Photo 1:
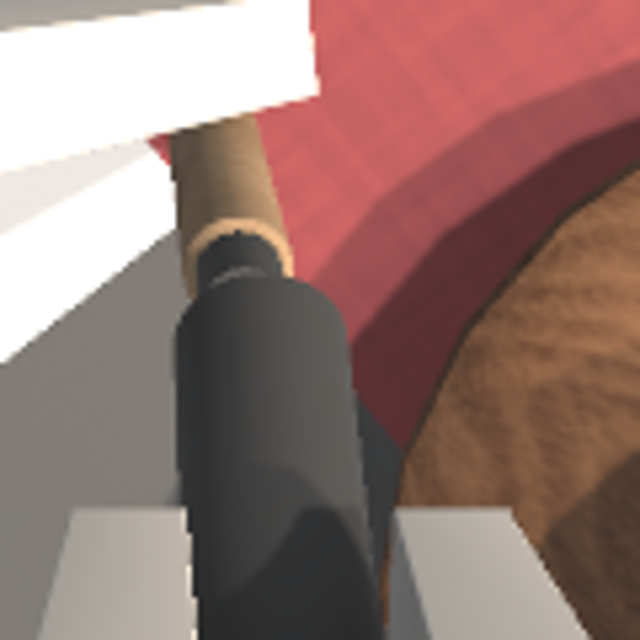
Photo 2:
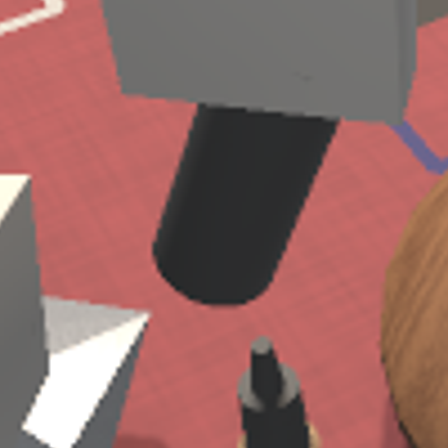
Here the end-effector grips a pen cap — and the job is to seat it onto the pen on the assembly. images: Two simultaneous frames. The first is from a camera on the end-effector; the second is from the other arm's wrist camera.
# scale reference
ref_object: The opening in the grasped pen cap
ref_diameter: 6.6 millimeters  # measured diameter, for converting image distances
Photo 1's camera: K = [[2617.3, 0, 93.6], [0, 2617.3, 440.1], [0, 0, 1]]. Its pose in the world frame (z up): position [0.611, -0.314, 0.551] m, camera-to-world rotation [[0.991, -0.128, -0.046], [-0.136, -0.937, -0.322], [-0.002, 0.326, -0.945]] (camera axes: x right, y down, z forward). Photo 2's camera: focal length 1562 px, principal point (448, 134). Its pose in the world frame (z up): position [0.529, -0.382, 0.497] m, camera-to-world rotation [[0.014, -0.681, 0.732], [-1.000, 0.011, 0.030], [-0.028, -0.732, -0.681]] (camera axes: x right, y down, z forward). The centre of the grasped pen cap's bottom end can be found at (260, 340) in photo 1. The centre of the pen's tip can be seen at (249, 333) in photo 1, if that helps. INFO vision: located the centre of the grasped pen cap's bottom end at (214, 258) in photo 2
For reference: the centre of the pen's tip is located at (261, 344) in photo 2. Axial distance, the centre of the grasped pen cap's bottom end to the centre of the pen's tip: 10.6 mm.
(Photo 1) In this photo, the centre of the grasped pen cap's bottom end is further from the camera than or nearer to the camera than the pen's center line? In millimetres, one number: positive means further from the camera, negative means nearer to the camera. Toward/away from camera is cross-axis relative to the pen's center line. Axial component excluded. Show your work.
Photo 1: leading end at (260, 340), pen at (249, 333)
Photo 2: leading end at (214, 258), pen at (261, 344)
Let g be the gap along the axis, d the offset away from photo 1's camera, and s the offset to the right in photo 1
s ≈ 0.5 mm
In photo 1 it looks 0.5 mm out along the axis: 0.29 g + 0.96 d - 0.01 s = 0.5
In photo 2 it looks 7.6 mm out along the axis: 0.65 g - 0.13 d + 0.75 s = 7.6
Solving: g = 10.6 mm, d = -2.7 mm
Answer: -2.7
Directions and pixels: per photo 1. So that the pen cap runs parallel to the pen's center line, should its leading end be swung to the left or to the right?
left
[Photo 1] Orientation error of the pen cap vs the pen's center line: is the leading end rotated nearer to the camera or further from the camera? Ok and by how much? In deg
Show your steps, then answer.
If it were straight, the pen cap would be seen about 17° from end-on
It's seen about 38° from end-on
Its back end leans 38 - 17 = 21° further from the camera, so its leading end points nearer to the camera
Answer: 21 degrees nearer
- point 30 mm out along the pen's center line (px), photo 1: (280, 499)
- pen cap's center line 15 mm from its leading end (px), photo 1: (272, 509)
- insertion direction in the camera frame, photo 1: [0.00, -0.33, 0.95]
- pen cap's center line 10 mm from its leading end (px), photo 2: (243, 180)
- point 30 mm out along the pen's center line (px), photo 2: (216, 81)
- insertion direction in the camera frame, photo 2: [0.03, 0.73, 0.68]
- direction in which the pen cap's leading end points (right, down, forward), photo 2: [-0.33, 0.65, 0.68]
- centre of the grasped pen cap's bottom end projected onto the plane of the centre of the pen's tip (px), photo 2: (230, 341)
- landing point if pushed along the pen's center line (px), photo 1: (250, 291)
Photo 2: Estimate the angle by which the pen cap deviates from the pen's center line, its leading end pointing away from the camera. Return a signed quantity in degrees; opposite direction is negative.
8
